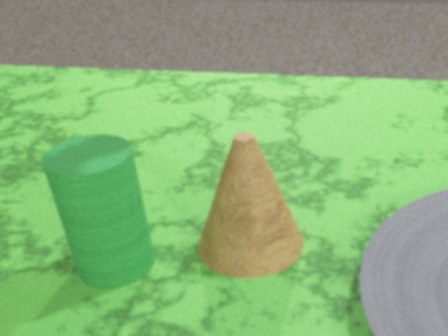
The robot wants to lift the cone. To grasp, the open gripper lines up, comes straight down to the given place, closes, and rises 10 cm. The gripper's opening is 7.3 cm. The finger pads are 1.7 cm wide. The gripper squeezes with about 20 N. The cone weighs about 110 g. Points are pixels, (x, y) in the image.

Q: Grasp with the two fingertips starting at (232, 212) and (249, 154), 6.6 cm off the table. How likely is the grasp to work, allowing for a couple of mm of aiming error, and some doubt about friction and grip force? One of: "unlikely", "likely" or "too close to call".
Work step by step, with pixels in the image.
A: Way in: clear.
The fingers overlap it by 2.2 cm from their tips.
Width at the pads: 2.9 cm
Once gripped, the pads press on it about 20° from head-on.
Weight: about 110 g
Center of mass: (249, 214), 0.0 cm horizontally from the middle of where it's gripped
The pads can hold that.
Answer: likely
